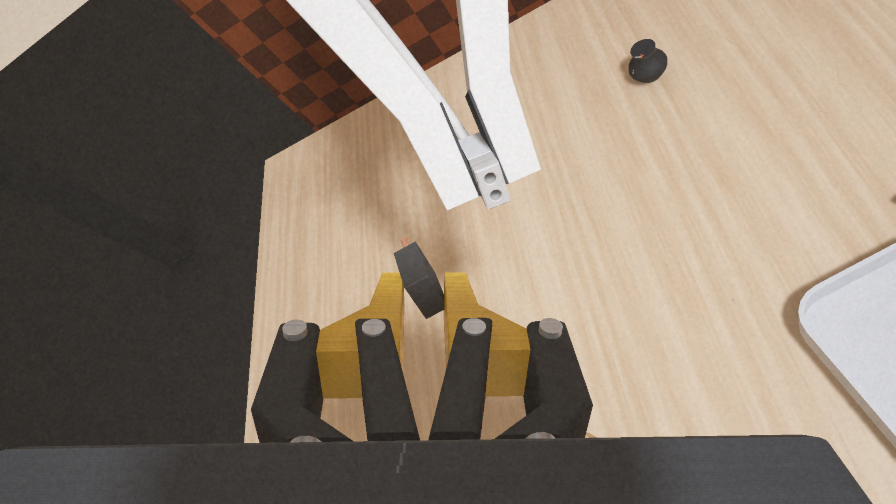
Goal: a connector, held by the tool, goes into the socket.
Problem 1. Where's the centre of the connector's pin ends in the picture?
(409, 247)

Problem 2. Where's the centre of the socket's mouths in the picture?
(493, 187)

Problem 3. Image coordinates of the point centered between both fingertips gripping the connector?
(424, 294)

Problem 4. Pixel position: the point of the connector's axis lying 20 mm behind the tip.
(425, 293)

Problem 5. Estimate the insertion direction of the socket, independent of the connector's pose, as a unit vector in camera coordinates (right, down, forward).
[-0.16, -0.51, 0.85]

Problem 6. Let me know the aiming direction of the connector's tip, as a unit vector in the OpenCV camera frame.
[-0.25, -0.53, 0.81]

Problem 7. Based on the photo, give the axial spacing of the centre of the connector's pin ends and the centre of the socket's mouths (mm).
3.4 mm

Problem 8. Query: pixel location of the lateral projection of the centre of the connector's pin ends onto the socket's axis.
(496, 193)

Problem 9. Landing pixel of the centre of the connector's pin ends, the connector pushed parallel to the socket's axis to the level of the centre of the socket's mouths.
(407, 240)

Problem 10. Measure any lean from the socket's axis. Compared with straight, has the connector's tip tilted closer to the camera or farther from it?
Closer to the camera.

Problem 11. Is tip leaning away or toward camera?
toward

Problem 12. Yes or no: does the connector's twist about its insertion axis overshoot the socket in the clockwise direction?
No

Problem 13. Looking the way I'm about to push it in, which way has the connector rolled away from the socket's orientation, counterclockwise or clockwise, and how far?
Counterclockwise, 6°.

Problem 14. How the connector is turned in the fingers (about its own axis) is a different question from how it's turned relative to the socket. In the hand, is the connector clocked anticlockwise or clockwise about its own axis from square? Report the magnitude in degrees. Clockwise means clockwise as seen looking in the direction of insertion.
anticlockwise, 26 degrees

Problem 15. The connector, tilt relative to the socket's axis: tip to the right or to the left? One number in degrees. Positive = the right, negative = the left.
-4

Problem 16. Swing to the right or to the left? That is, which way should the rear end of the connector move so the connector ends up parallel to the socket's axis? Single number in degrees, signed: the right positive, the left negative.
-4

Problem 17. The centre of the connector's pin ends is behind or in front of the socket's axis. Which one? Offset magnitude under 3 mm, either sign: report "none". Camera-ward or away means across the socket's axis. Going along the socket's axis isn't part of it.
behind

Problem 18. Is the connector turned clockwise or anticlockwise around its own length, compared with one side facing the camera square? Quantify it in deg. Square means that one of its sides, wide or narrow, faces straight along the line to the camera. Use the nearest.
anticlockwise, 11 degrees

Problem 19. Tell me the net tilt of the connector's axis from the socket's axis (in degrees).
5 degrees
